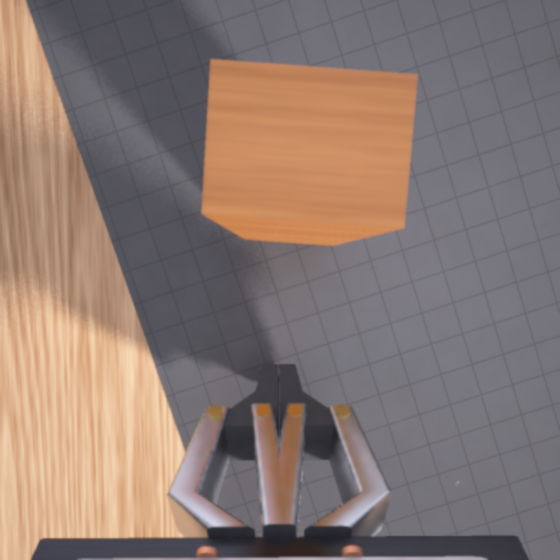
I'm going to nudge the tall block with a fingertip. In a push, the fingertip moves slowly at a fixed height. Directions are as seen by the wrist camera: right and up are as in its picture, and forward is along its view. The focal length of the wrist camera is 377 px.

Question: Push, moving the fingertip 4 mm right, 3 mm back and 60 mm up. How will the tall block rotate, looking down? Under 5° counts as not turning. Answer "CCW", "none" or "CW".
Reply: none
